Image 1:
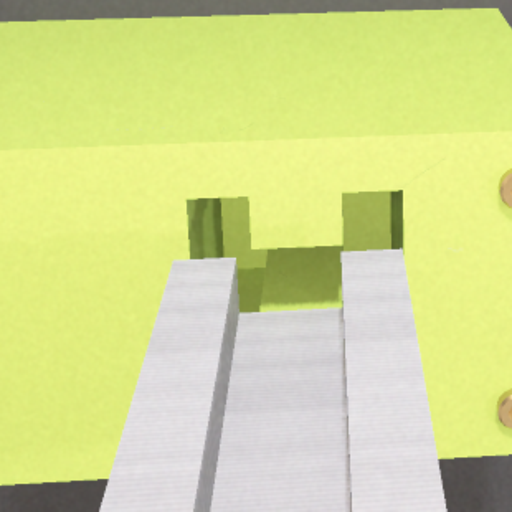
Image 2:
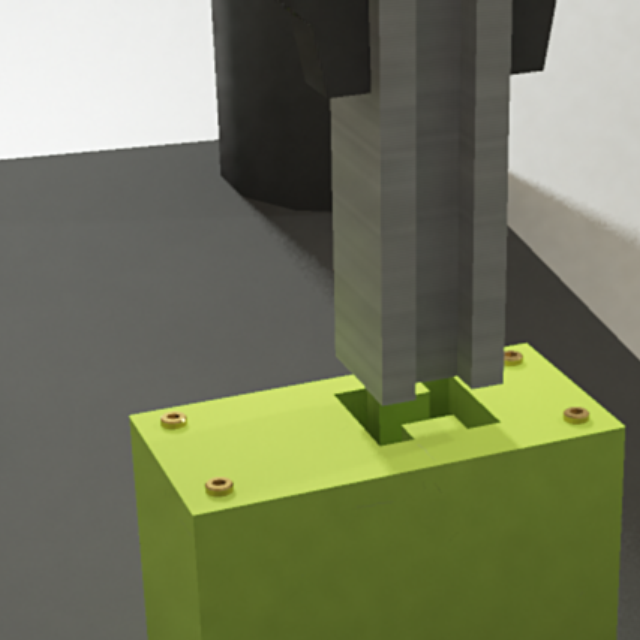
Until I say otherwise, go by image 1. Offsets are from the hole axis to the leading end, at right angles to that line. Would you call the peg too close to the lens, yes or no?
No
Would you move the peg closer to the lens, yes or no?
Yes
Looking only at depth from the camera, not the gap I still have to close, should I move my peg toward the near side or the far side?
Toward the near side.
